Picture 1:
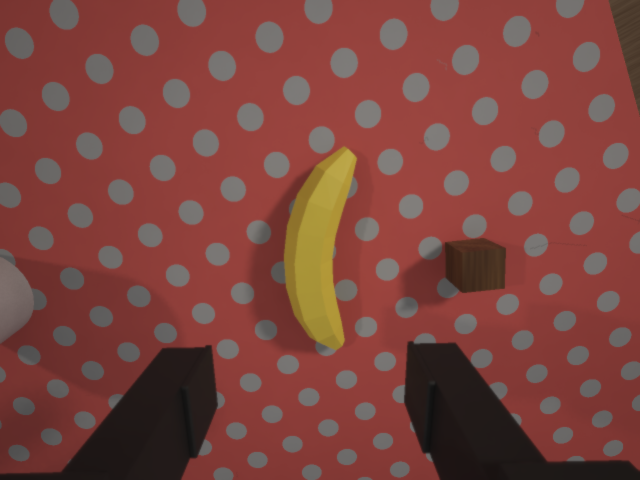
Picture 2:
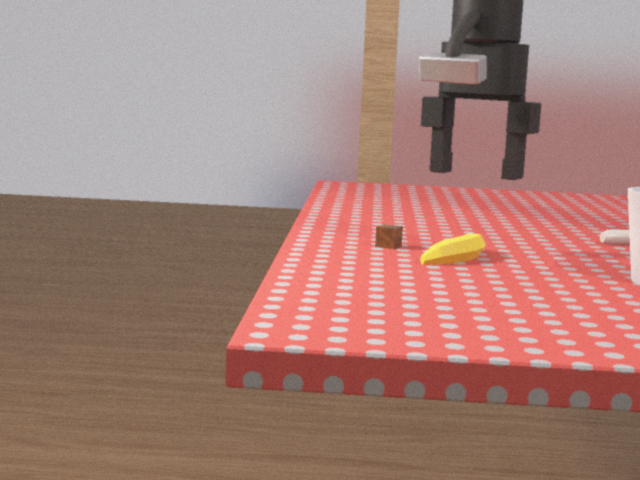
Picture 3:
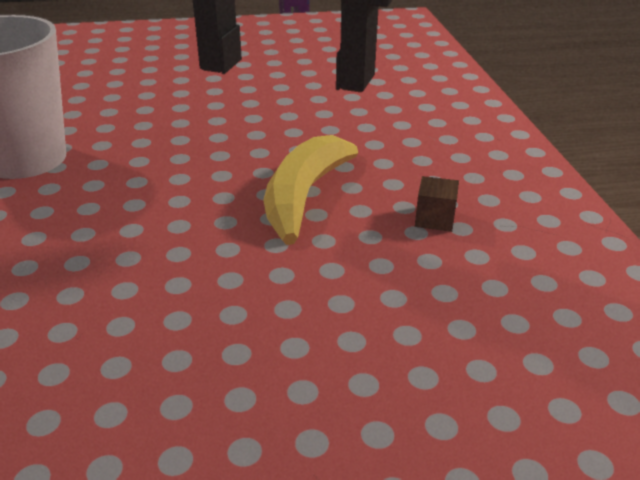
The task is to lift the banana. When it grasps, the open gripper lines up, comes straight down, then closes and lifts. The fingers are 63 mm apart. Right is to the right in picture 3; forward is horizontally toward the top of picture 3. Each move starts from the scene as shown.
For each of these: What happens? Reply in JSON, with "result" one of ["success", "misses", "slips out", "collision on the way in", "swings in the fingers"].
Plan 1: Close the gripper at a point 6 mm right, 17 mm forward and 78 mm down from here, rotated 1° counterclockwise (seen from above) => {"result": "success"}
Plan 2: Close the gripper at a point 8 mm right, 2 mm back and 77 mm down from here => {"result": "success"}
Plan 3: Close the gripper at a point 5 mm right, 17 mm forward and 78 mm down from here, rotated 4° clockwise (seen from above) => {"result": "success"}
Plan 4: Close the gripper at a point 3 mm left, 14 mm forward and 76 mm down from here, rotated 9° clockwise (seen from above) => {"result": "success"}
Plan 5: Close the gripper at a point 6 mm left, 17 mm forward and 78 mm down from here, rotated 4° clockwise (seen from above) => {"result": "success"}
